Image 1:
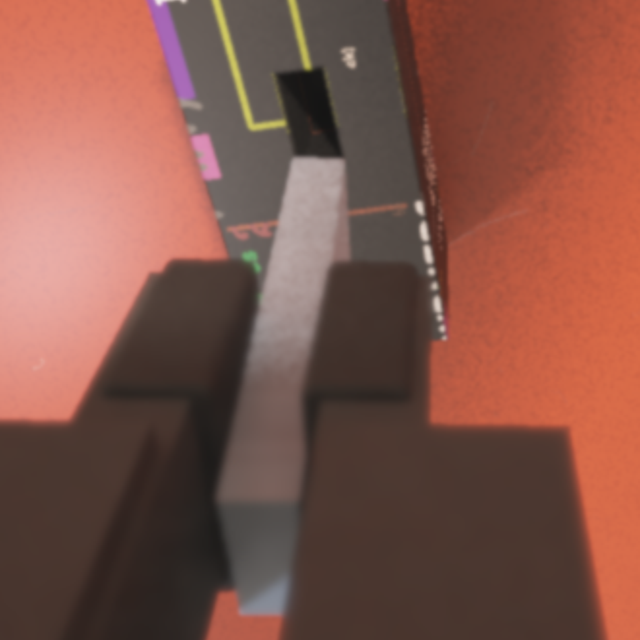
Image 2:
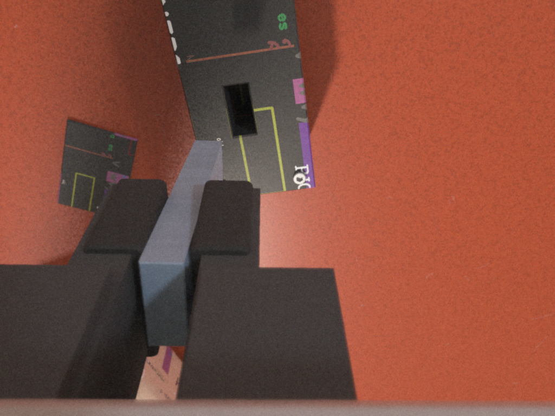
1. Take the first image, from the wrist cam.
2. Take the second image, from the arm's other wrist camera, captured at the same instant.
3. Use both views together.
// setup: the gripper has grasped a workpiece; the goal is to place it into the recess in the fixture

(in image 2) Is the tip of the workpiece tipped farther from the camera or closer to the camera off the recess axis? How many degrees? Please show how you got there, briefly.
If it were straight, the workpiece would be seen about 29° from end-on
It's seen about 23° from end-on
Its tail end leans 29 - 23 = 6° closer to the camera, so its tip points farther from the camera
So: Farther, 6 degrees
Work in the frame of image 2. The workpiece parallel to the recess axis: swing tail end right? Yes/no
Yes
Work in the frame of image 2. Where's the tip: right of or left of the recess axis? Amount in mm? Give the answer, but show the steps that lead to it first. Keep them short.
Tip at (209, 170), recess at (240, 111)
Gap along the axis ≈ 39.1 mm
Pushed straight in, it lands at (221, 115)
Its miss has a component of 18.3 px left
Scale that way ≈ 2.99 px/mm
Offset = 18.3 / 2.99 = 6.1 mm
So: Left, 6.1 mm
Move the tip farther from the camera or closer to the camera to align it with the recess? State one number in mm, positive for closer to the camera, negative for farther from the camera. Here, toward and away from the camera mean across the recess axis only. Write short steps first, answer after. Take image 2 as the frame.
Image 2: tip at (209, 170), recess at (240, 111)
Image 1: tip at (322, 210), recess at (310, 121)
Let g be the gap along the axis, d the offset away from image 2's camera, and s the offset to the right in image 2
s ≈ -6.1 mm
In image 2 it looks 16.7 mm out along the axis: 0.37 g + 0.93 d + 0.05 s = 16.7
In image 1 it looks 11.1 mm out along the axis: 0.38 g - 0.91 d + 0.17 s = 11.1
Solving: g = 38.8 mm, d = 2.9 mm
So: 2.9
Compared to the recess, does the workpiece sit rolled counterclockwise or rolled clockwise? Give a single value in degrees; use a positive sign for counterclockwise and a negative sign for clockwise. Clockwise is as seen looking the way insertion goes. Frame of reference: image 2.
-10
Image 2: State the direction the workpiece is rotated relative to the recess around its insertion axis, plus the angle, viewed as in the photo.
clockwise, 10°
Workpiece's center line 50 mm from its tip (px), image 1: (280, 483)
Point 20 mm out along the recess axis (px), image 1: (295, 166)
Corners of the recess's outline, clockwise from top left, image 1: (275, 75), (322, 68), (344, 164), (300, 170)
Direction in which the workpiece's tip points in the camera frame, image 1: [-0.03, -0.63, 0.78]
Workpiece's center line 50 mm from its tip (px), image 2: (175, 274)
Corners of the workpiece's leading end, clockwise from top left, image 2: (195, 140), (221, 140), (223, 198), (198, 198)
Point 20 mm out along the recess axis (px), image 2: (237, 135)
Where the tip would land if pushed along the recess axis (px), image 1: (347, 112)
